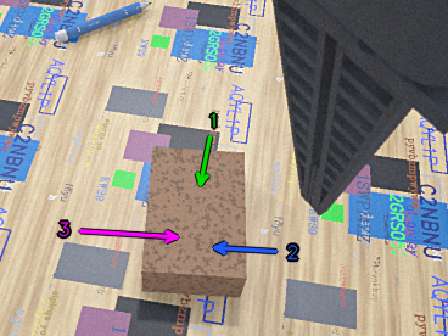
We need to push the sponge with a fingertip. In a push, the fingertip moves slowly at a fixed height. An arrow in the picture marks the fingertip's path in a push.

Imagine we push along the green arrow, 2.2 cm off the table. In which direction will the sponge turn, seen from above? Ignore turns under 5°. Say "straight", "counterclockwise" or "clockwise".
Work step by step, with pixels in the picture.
The push goes from (210, 137) to (200, 184).
In the picture, it goes mostly down.
The center of mass is at (194, 219). Projected to the push's height, it's at (195, 214).
The push's line passes through the center of mass.
Pushing down, through the center of mass, slides it with almost no turn.
Answer: straight
